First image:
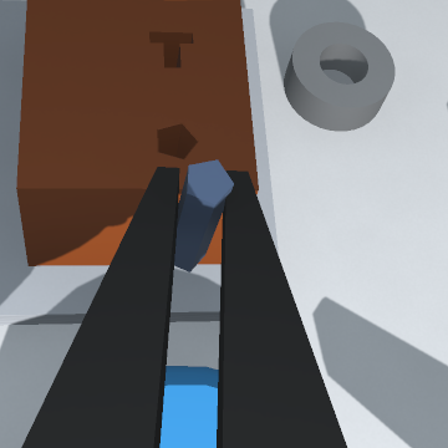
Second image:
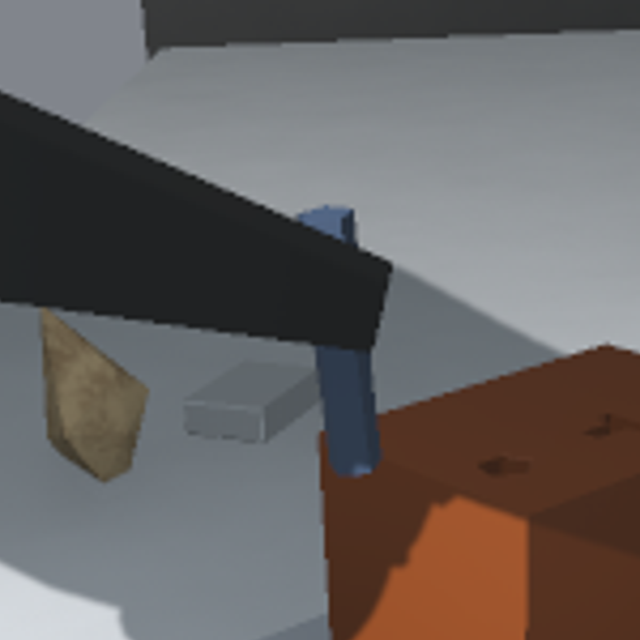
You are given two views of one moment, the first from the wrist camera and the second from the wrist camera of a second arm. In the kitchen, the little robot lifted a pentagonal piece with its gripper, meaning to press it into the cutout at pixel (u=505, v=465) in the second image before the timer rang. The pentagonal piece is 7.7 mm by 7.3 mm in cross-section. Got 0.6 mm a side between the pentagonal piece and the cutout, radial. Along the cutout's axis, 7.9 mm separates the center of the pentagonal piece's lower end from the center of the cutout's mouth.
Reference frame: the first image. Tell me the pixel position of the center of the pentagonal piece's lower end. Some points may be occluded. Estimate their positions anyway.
(185, 252)

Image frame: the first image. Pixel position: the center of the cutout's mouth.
(176, 140)

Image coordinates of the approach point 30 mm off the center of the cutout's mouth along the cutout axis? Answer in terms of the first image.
(190, 58)

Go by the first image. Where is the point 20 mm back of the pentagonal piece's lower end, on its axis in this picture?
(197, 216)

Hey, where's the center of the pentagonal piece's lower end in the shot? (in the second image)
(355, 465)

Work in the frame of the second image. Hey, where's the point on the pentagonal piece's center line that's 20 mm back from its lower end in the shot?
(338, 330)

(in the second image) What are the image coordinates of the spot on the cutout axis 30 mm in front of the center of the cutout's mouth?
(506, 271)

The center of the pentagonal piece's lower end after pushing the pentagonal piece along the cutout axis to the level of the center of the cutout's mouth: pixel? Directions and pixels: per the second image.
(357, 516)

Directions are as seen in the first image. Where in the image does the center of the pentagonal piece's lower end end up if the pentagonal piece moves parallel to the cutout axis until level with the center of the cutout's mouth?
(181, 268)

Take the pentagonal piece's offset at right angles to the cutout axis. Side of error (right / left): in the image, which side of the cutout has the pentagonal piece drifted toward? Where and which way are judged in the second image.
Left

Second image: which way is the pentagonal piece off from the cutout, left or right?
left

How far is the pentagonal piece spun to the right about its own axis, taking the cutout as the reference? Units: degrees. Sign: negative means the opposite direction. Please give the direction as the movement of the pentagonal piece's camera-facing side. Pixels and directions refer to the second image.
-6

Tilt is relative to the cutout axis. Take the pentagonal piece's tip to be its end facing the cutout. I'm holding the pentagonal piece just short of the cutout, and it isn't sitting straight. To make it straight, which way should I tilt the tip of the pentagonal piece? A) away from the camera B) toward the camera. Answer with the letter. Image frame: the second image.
B

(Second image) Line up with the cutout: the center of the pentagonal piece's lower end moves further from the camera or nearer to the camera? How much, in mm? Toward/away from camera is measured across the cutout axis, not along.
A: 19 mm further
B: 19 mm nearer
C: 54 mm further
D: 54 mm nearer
A

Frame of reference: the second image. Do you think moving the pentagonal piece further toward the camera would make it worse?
Yes

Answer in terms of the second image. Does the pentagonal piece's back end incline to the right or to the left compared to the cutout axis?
left

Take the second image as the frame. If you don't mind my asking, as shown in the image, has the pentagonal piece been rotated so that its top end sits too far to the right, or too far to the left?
Its top end sits 4° too far to the left.

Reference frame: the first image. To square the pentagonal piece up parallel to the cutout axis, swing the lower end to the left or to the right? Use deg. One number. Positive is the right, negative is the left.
1

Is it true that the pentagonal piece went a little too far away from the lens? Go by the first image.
No

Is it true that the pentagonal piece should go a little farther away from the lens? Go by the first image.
Yes
